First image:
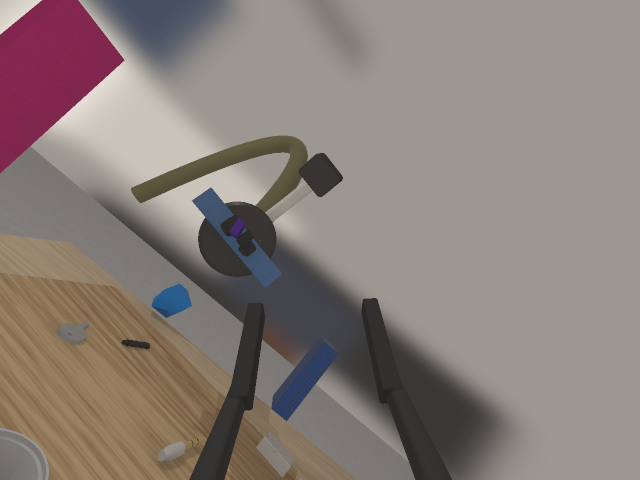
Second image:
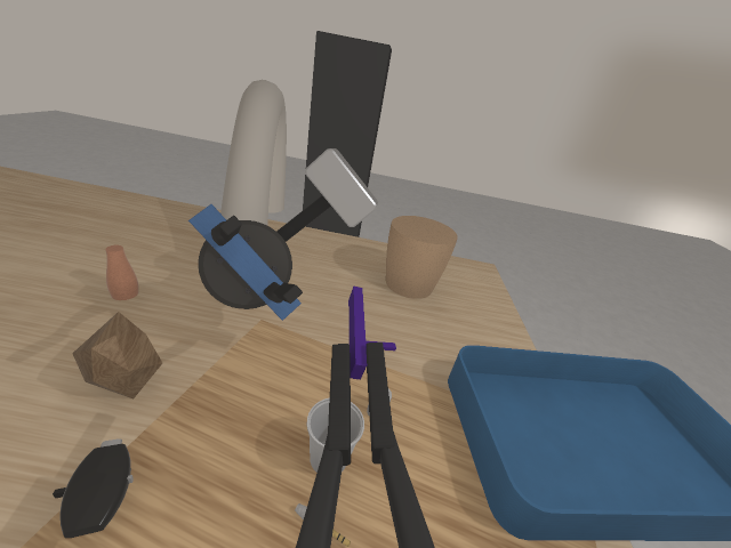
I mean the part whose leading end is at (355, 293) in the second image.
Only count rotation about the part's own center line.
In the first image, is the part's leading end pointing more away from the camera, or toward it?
toward
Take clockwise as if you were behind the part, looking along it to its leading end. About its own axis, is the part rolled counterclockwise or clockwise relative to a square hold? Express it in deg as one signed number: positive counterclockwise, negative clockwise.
-18
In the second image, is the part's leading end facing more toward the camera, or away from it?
away
